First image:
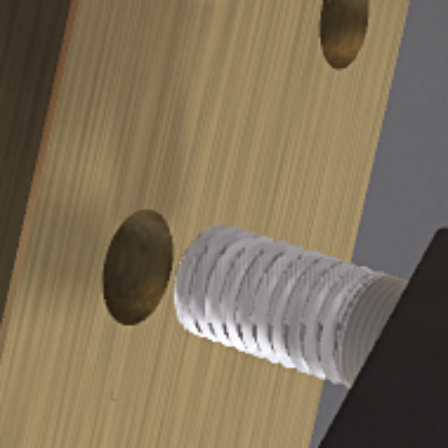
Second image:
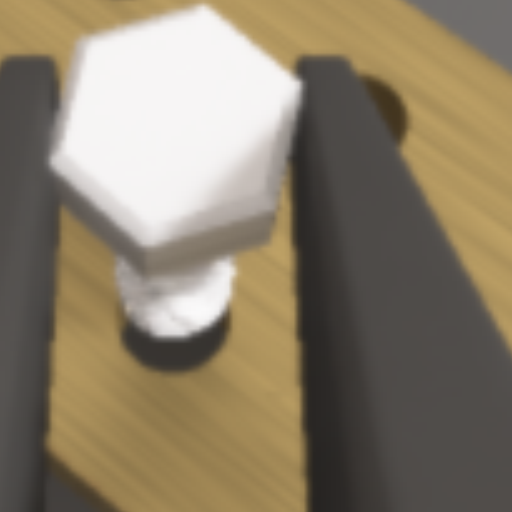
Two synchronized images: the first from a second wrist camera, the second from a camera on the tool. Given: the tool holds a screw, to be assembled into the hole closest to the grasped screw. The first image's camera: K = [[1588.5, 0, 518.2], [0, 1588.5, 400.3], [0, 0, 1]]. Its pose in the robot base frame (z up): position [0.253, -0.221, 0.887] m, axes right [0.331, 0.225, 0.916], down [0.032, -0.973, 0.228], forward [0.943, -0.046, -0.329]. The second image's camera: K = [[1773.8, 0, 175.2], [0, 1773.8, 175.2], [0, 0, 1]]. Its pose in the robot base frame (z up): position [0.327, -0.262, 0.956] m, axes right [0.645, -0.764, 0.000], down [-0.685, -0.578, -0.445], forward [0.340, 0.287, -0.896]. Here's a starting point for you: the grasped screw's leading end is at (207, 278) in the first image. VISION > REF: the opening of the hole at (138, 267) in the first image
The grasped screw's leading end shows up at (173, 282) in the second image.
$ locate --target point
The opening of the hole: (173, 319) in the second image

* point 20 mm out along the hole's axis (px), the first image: (342, 316)
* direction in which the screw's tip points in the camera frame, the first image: [-0.87, -0.29, 0.39]
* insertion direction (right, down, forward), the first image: [-0.92, -0.23, 0.33]
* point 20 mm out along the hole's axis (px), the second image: (172, 224)
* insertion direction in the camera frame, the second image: [0.00, 0.44, 0.90]
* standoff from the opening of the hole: 6 mm
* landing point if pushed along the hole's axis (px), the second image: (173, 310)
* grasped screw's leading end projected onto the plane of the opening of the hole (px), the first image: (144, 263)

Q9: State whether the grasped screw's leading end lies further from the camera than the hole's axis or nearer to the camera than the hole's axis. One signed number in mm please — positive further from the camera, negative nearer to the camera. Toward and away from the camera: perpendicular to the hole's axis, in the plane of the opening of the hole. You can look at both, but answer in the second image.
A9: 1

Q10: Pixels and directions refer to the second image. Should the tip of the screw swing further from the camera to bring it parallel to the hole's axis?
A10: no

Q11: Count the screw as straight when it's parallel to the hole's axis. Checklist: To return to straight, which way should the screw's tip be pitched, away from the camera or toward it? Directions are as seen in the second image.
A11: The tip should be pitched 6° toward the camera.
